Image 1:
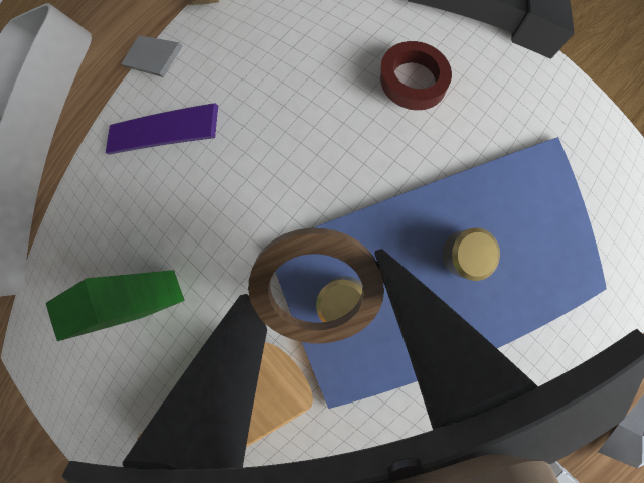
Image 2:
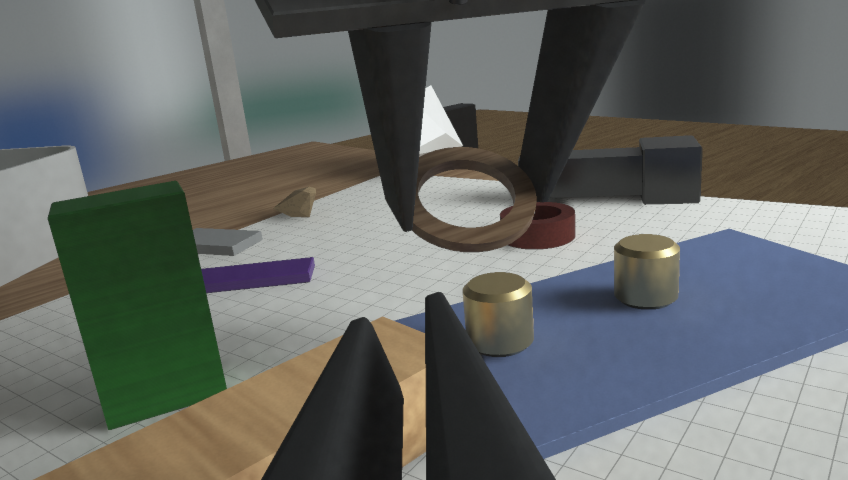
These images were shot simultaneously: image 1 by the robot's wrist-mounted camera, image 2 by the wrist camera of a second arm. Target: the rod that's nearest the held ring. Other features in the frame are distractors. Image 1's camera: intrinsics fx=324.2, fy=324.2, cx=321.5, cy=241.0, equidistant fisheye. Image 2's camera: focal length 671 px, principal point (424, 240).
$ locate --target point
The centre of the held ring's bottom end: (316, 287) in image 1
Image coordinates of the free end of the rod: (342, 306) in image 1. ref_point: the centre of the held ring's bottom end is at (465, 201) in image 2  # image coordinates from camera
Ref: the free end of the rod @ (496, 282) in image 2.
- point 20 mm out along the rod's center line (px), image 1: (337, 316)
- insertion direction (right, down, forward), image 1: [0.14, 0.02, 0.99]
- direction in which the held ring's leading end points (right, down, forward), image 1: [0.02, -0.47, 0.88]
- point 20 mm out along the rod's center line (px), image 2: (492, 224)
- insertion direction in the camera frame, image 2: [0.09, 0.94, 0.32]
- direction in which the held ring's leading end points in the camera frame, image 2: [-0.05, 0.67, 0.74]
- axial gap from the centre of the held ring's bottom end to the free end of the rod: 25.6 mm
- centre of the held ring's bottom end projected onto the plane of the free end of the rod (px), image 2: (471, 273)
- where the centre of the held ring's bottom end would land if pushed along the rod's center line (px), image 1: (325, 280)
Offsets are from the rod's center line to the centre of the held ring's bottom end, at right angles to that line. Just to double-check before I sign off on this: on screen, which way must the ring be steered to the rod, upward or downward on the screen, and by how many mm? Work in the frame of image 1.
Downward, 10.9 mm
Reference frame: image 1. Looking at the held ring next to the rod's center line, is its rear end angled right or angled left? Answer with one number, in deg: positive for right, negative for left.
6
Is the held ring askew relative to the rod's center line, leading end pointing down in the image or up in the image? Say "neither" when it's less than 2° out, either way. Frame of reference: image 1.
up
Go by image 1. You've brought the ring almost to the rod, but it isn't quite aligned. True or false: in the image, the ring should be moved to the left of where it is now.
False
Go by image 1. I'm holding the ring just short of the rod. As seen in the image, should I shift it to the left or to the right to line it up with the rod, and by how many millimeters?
To the right, 7.0 mm
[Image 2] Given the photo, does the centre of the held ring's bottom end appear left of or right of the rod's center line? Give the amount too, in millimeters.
left, 8.2 mm
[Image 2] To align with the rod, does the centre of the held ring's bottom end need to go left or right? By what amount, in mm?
right, 8.2 mm
